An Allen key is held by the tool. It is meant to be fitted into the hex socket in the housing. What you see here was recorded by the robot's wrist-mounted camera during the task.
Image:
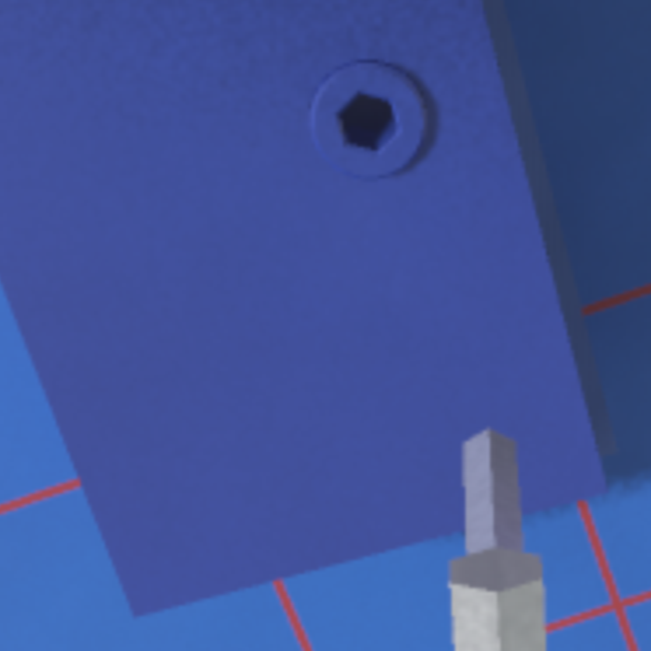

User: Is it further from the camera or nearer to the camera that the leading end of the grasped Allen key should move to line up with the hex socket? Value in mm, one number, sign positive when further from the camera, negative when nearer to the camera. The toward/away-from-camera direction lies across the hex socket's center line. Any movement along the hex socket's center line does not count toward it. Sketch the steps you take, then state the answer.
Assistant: Tip at (490, 454), hex socket at (368, 123)
Gap along the axis ≈ 22.7 mm
Pushed straight in, it lands at (472, 345)
Its miss has a component of 231.9 px further from the camera
Scale that way ≈ 11.55 px/mm
Offset = 231.9 / 11.55 = 20.1 mm
Final answer: -20.1
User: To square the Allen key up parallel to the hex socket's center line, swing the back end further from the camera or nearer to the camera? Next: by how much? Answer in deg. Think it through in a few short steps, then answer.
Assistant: Tip at (490, 454)
30 mm back along its center line: (499, 630)
If it were straight, that would be at (519, 640)
The difference has a component of 12.7 px nearer to the camera
At about 13.07 px/mm, that's 12.7 / 13.07 = 1.0 mm
Its back end leans asin(1.0 / 30) = 2° that way, so its tip points further from the camera
Final answer: 2° further
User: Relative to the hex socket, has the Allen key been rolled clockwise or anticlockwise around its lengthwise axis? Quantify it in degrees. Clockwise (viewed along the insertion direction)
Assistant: 12° clockwise
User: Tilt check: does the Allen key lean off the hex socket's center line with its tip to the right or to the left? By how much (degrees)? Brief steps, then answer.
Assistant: Tip at (490, 454)
30 mm back along its center line: (499, 630)
If it were straight, that would be at (519, 640)
The difference has a component of 19.3 px to the left
At about 14.94 px/mm, that's 19.3 / 14.94 = 1.3 mm
Its back end leans asin(1.3 / 30) = 2° that way, so its tip points to the right
Final answer: 2° right
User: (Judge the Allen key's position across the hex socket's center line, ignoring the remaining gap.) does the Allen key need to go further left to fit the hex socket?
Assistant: yes
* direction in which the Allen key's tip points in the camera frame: [-0.05, -0.51, 0.86]
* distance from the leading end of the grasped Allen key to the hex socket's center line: 21.0 mm
